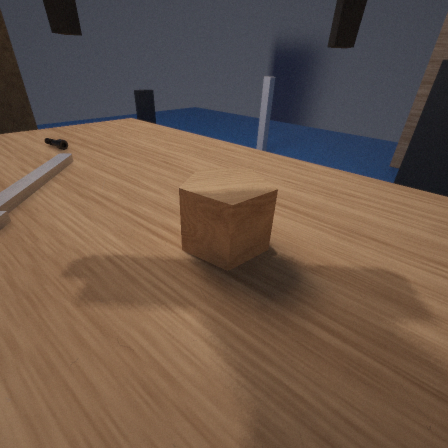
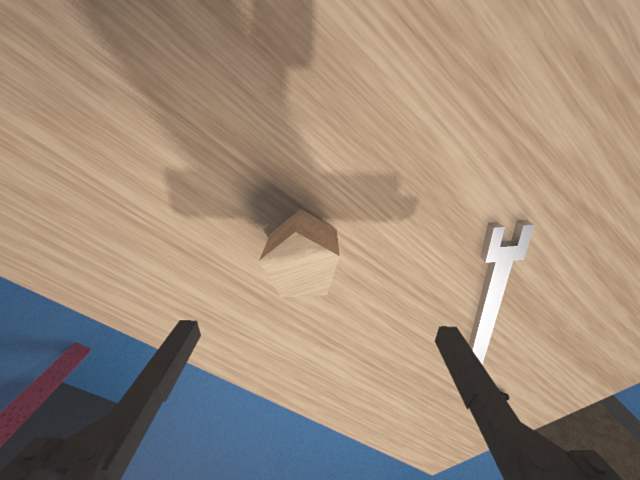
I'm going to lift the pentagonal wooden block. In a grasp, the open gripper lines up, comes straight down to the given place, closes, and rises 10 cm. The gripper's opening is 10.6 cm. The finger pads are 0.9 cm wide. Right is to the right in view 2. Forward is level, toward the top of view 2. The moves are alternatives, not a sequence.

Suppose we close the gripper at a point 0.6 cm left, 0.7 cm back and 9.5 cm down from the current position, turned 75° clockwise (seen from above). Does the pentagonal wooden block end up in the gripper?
Yes.

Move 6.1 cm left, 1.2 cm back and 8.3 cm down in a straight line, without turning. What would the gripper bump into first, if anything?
The pentagonal wooden block

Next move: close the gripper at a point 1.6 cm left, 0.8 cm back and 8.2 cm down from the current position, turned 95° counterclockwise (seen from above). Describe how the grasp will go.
It's held firmly, and lifts cleanly.
